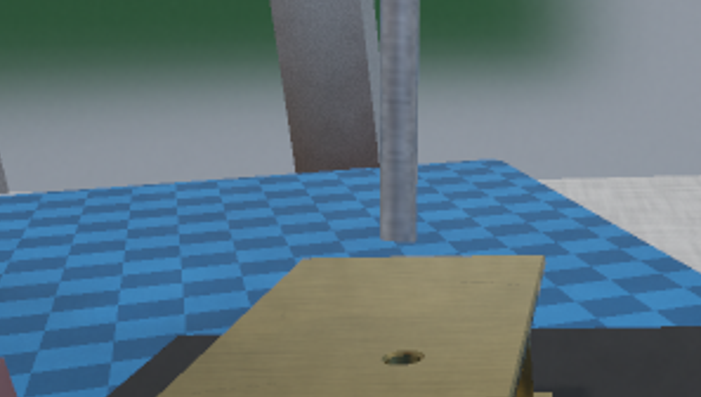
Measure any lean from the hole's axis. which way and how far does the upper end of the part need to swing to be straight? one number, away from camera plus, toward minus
-8°
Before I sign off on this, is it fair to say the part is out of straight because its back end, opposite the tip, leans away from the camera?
Yes
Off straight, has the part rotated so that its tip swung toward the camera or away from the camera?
Toward the camera
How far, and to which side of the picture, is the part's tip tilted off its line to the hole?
7° to the left
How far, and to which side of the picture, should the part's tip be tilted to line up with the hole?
7° to the right
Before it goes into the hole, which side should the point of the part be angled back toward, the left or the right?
It should be angled back toward the right.
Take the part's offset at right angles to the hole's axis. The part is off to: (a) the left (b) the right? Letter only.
b
